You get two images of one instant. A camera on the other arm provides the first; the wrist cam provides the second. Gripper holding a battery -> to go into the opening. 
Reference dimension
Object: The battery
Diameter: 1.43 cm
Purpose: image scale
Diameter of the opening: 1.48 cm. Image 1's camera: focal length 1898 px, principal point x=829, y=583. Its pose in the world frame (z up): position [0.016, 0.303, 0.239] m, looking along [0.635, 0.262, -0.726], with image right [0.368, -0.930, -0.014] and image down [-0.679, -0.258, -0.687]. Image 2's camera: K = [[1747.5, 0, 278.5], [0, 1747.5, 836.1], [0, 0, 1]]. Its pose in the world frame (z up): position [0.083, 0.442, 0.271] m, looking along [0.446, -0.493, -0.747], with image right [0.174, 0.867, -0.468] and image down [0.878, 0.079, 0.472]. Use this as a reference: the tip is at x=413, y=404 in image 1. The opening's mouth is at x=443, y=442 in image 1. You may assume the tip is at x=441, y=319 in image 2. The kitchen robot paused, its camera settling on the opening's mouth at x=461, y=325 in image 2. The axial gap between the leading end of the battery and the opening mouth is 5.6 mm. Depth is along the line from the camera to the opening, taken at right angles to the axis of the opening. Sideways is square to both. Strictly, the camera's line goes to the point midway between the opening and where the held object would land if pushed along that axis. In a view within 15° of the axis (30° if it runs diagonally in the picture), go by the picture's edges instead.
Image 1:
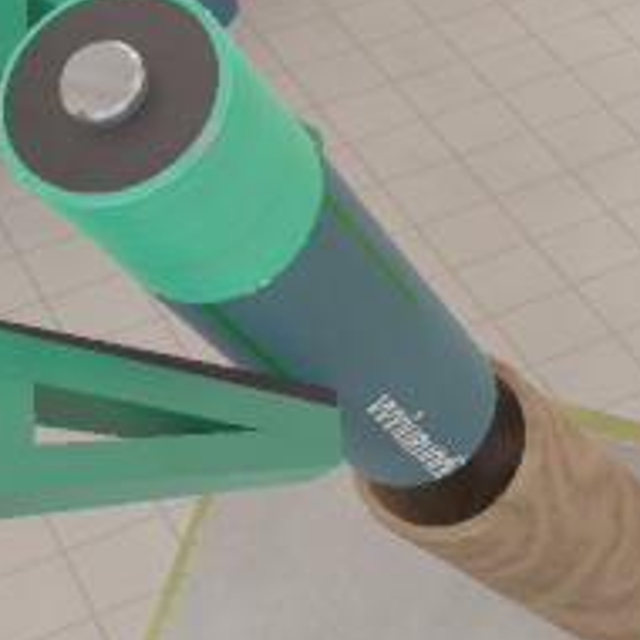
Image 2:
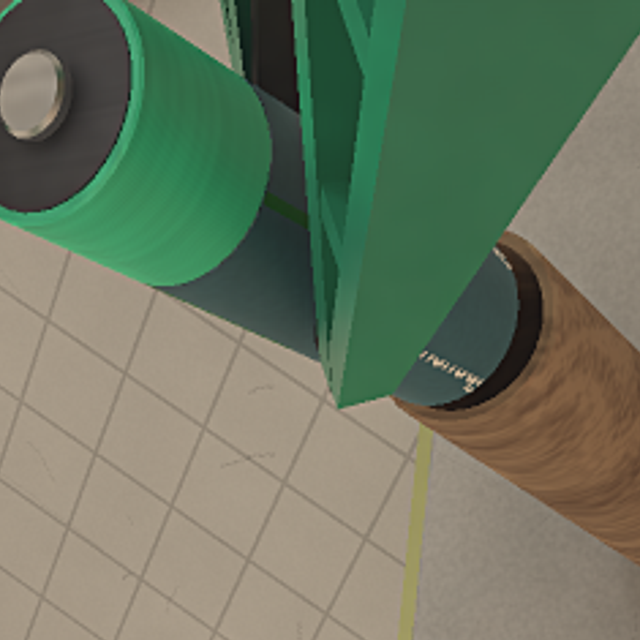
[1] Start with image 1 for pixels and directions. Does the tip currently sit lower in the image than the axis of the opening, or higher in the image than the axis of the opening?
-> higher

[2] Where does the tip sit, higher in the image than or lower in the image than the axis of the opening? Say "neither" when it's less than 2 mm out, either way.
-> neither
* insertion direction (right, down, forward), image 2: [0.49, 0.07, 0.87]
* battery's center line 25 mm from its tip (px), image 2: x=275, y=228
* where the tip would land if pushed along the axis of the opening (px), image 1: x=441, y=425

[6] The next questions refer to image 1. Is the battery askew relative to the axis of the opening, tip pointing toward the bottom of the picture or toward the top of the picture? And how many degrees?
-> 3° down

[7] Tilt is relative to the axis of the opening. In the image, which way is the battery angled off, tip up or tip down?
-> Tip down

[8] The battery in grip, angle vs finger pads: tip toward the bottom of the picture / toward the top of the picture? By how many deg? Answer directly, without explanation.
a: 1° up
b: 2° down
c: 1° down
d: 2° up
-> b
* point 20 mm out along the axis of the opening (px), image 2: x=356, y=239
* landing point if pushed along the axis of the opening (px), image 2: x=468, y=340
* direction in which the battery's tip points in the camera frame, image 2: [0.54, 0.01, 0.84]
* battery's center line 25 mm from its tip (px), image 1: x=288, y=275

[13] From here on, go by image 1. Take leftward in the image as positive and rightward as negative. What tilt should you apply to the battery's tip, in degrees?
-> -4°

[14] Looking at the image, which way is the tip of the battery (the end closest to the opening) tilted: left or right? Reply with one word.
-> left
